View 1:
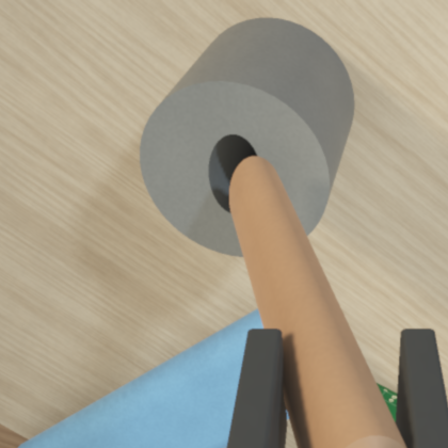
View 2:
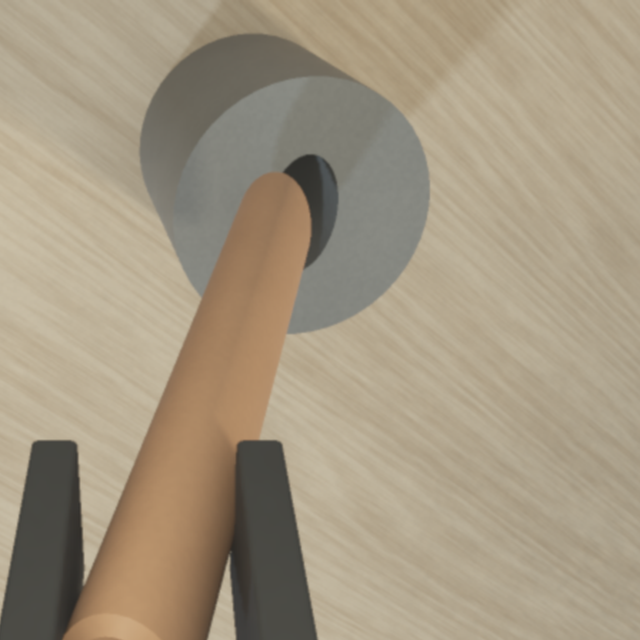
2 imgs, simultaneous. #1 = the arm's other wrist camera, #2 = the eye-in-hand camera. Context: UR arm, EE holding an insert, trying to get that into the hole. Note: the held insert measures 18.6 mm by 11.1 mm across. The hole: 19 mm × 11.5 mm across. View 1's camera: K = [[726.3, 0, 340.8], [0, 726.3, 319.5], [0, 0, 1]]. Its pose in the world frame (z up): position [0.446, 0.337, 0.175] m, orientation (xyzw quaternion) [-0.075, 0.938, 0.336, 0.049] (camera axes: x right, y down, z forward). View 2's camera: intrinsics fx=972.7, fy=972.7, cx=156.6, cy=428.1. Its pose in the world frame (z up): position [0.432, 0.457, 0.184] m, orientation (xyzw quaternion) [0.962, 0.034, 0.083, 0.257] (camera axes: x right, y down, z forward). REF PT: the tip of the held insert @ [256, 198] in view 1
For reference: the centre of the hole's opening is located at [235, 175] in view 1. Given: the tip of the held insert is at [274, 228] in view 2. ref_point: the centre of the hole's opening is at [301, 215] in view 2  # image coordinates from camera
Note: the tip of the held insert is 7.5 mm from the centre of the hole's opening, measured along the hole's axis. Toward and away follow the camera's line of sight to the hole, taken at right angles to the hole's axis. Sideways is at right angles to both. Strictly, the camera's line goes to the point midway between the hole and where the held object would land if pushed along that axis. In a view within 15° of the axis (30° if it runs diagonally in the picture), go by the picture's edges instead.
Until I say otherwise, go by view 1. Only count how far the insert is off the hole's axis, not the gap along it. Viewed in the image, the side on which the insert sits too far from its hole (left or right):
Right

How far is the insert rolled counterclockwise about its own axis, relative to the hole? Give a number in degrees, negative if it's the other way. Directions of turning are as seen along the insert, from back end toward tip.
+7

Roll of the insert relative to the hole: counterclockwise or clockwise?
counterclockwise

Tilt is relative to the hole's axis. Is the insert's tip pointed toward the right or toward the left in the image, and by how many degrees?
Toward the left, 16°

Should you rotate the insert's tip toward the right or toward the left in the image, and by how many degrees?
Toward the right, 16°

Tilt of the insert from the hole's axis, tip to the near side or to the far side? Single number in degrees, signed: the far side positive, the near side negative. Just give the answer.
+17

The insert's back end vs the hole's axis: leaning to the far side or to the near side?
near side

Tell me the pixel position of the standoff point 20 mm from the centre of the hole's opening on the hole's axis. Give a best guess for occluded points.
[208, 225]

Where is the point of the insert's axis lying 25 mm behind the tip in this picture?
[275, 251]

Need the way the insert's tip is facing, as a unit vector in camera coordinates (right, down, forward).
[-0.24, -0.51, 0.83]

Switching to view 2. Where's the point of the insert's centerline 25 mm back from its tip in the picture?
[246, 312]

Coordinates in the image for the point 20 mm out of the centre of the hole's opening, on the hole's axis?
[340, 260]

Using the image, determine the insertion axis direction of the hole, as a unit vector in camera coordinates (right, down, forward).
[-0.14, -0.50, 0.85]

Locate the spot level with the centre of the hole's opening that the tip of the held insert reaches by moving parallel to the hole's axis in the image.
[262, 212]

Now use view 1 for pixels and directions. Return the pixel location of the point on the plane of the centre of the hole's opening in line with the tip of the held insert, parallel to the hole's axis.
[264, 180]

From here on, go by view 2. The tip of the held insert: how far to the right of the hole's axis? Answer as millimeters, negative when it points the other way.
-6

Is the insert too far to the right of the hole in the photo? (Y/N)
N
